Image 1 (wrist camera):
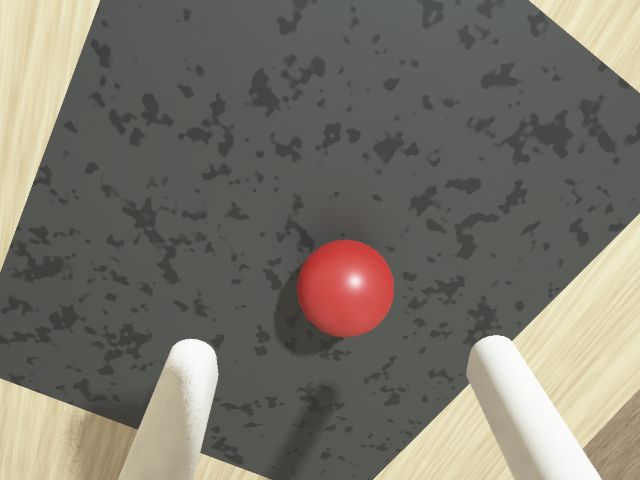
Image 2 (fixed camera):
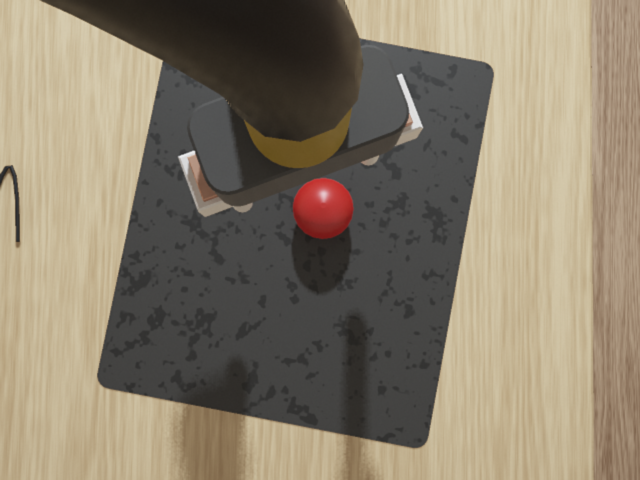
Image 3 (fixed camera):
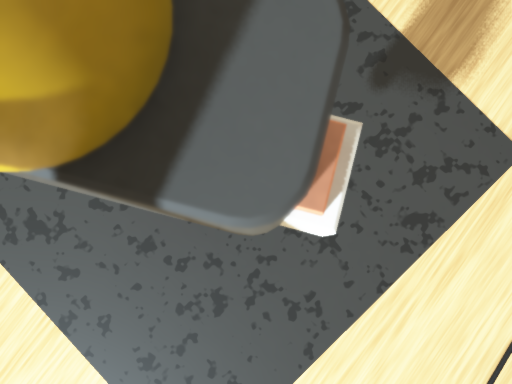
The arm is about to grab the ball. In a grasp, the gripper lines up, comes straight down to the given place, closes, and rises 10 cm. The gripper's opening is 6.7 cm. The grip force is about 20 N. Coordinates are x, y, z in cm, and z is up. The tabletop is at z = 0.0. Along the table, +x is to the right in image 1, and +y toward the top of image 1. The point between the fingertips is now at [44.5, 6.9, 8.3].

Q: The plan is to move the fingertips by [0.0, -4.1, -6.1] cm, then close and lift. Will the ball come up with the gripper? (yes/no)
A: no

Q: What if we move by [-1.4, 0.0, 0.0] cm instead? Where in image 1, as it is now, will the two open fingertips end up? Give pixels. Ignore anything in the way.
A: [164, 363] and [415, 360]

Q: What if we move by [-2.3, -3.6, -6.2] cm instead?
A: [198, 328] and [355, 326]

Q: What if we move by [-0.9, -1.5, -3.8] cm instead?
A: [216, 322] and [403, 320]
